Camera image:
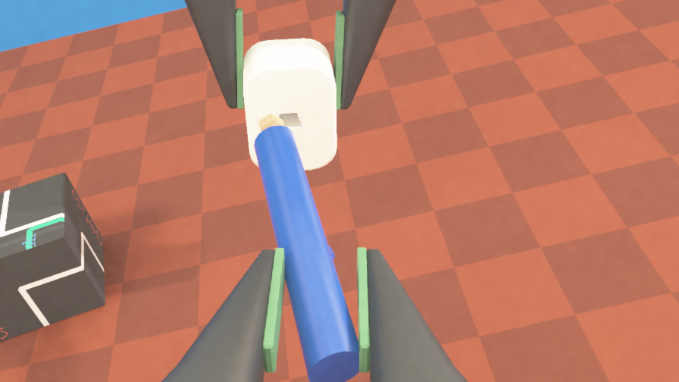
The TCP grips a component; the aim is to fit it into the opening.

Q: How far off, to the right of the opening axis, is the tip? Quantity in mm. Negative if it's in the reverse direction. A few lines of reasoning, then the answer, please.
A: Tip at [268, 121], opening at [288, 120]
Gap along the axis ≈ 7.9 mm
Pushed straight in, it lands at [267, 105]
Its miss has a component of 20.0 px to the left
Scale that way ≈ 3.81 px/mm
Offset = 20.0 / 3.81 = 5.2 mm
Answer: -5.2
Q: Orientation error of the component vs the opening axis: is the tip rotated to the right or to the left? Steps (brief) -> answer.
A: Tip at [268, 121]
50 mm back along its center line: [306, 259]
If it were straight, that would be at [275, 254]
The difference has a component of 29.9 px to the right
At about 5.1 px/mm, that's 29.9 / 5.1 = 5.9 mm
Its back end leans asin(5.9 / 50) = 7° that way, so its tip points to the left
Answer: left
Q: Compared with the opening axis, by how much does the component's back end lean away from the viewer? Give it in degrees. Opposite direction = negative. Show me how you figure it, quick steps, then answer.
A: If it were straight, the component would be seen about 31° from end-on
It's seen about 34° from end-on
Its back end leans 34 - 31 = 3° away from the viewer, so its tip points toward the viewer
Answer: 3
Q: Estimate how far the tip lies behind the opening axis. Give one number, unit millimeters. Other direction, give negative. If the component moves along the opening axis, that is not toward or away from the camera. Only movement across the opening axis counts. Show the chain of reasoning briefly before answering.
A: Tip at [268, 121], opening at [288, 120]
Gap along the axis ≈ 7.9 mm
Pushed straight in, it lands at [267, 105]
Its miss has a component of 16.5 px toward the viewer
Scale that way ≈ 3.3 px/mm
Offset = 16.5 / 3.3 = 5.0 mm
Answer: -5.0
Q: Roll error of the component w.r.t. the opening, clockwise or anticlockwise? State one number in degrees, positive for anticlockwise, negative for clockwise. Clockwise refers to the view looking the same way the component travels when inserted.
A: 30
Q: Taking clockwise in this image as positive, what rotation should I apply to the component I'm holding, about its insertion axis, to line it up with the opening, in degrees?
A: +30°
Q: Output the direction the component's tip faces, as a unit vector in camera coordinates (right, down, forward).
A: [-0.22, -0.62, 0.75]
